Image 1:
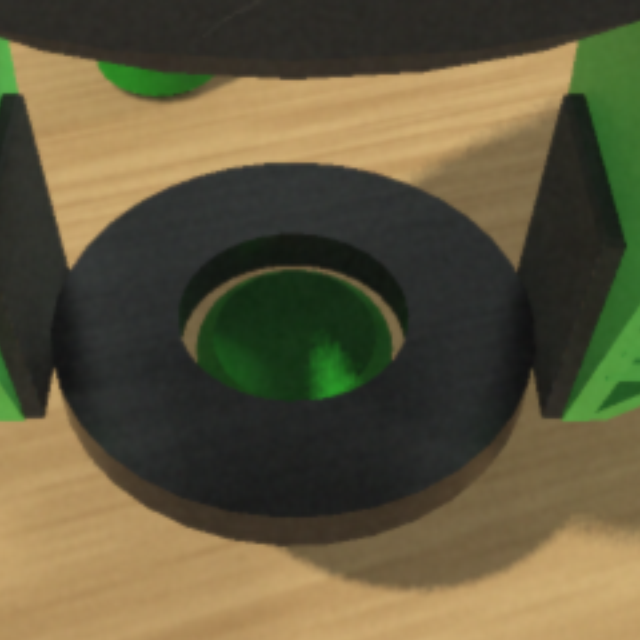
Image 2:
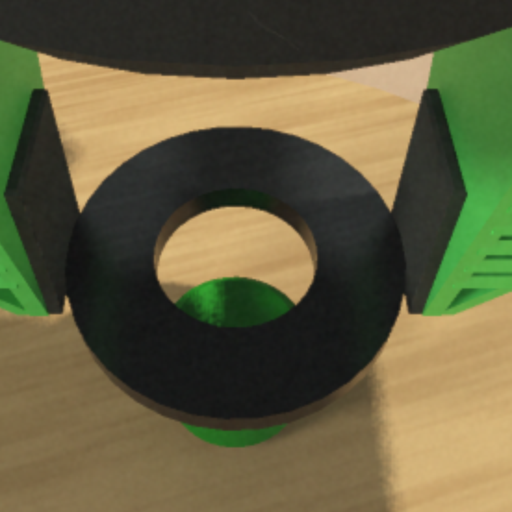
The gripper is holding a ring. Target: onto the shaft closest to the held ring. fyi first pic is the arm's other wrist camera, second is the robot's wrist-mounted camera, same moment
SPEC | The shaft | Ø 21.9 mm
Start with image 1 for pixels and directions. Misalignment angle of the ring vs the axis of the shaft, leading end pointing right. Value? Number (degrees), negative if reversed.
0
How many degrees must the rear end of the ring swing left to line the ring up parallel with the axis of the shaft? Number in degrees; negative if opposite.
0
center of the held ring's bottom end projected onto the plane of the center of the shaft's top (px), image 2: (235, 295)
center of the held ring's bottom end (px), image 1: (293, 343)
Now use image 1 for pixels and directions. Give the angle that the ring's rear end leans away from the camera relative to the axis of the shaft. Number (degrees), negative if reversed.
+6
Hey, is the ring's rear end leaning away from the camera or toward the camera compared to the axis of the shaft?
away
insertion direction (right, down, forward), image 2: [0.00, 0.63, 0.78]
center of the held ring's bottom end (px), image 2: (235, 270)
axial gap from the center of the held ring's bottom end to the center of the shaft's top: 6 mm
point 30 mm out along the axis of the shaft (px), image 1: (294, 127)
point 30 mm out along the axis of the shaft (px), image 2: (234, 193)
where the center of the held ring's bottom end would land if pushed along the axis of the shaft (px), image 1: (293, 379)
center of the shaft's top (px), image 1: (294, 333)
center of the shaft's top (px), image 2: (234, 330)
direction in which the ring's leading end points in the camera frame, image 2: [0.00, 0.55, 0.83]
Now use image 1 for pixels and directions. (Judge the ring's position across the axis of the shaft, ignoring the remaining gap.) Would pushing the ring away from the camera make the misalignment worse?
No
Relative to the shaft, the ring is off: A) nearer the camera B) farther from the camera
A
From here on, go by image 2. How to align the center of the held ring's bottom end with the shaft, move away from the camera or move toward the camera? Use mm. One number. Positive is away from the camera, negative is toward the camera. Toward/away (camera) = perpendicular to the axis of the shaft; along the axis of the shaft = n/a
-6
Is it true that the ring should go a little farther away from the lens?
No
